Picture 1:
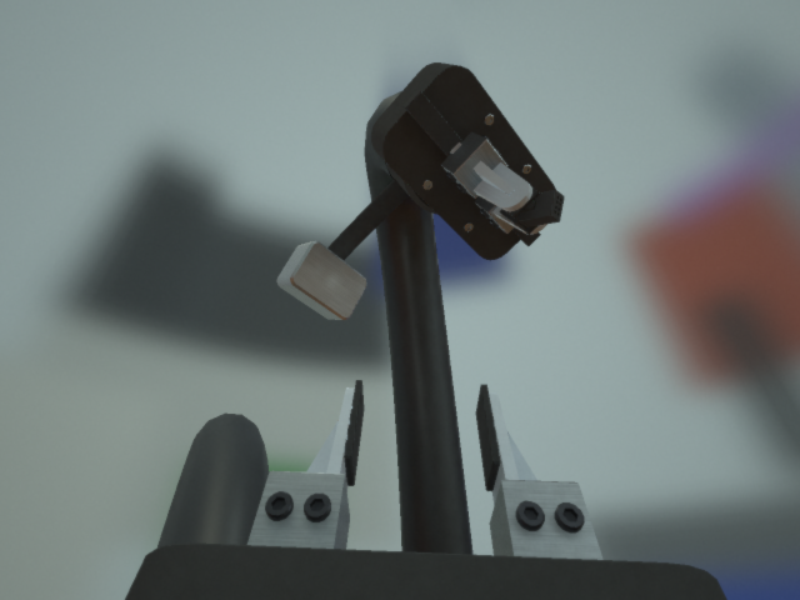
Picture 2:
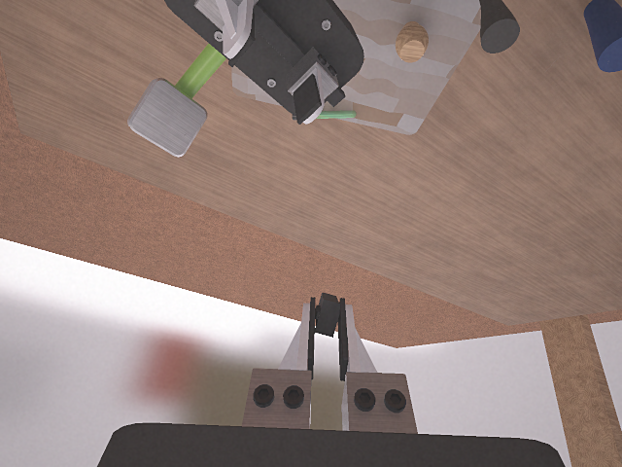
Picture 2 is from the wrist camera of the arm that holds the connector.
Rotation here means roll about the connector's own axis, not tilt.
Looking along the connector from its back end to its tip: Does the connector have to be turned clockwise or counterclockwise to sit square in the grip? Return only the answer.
counterclockwise
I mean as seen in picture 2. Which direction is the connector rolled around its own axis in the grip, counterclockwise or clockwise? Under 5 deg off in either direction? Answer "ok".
clockwise
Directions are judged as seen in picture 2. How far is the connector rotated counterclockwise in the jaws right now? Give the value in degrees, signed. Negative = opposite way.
-14
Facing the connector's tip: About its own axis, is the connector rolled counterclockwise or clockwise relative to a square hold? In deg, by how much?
counterclockwise, 14 deg
